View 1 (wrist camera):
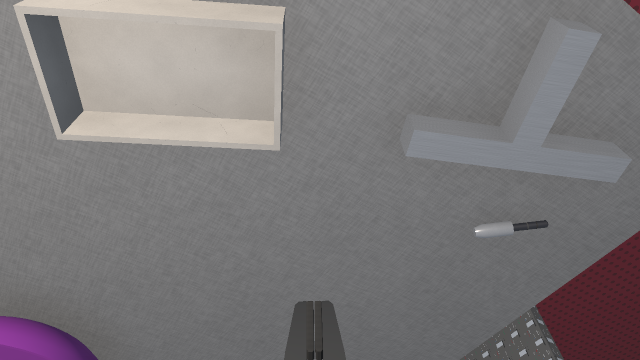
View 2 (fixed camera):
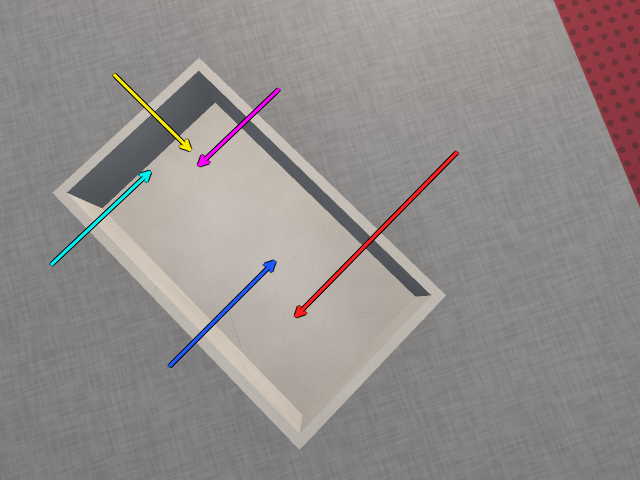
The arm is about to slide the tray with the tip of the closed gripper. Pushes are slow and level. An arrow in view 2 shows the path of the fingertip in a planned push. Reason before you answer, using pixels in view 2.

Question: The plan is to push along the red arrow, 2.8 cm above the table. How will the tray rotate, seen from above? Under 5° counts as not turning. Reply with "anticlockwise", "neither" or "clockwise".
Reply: Center of mass: [254, 249]
Path: [456, 152] to [296, 315]
Looking along the push, its line passes 3.4 cm left of the center of mass.
Pushing on the left turns it clockwise.
Answer: clockwise
